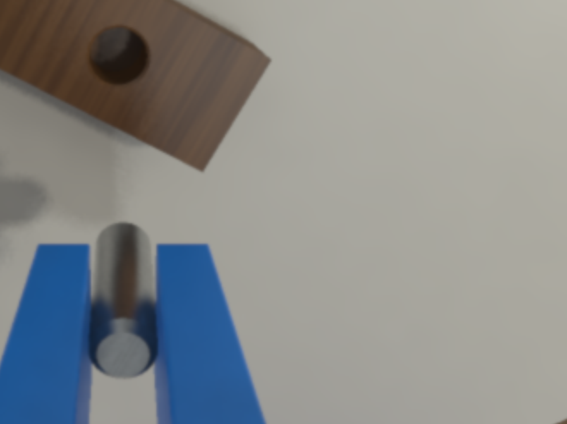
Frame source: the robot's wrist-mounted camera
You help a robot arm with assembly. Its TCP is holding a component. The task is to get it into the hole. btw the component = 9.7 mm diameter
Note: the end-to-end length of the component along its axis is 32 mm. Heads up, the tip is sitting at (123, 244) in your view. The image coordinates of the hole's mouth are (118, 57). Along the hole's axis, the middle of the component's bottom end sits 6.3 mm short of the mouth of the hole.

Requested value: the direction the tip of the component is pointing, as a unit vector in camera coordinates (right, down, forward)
[0.00, -0.33, 0.95]

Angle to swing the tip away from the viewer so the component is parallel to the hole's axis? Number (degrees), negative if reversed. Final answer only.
0.7

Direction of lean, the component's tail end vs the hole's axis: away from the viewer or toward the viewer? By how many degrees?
away, 0.7 degrees

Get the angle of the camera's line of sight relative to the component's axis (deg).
27.5 degrees

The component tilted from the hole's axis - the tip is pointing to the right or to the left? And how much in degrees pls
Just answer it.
right, 3.7 degrees

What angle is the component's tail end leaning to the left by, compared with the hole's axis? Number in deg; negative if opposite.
3.7

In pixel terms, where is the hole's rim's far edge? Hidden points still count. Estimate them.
(123, 85)

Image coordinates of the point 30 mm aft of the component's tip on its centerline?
(123, 345)

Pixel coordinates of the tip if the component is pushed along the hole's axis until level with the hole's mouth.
(121, 228)

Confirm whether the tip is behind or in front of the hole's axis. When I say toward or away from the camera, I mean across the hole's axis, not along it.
behind

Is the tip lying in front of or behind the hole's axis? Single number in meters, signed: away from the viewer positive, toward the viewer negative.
0.032
